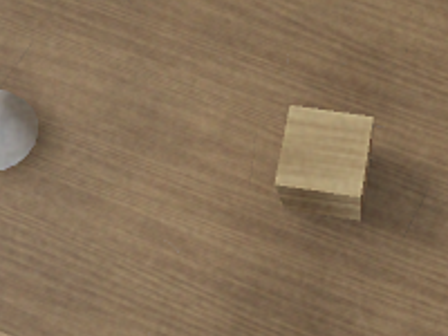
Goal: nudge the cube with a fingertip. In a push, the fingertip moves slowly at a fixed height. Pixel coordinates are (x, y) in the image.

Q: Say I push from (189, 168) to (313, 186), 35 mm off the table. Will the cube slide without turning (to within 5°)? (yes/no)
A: no
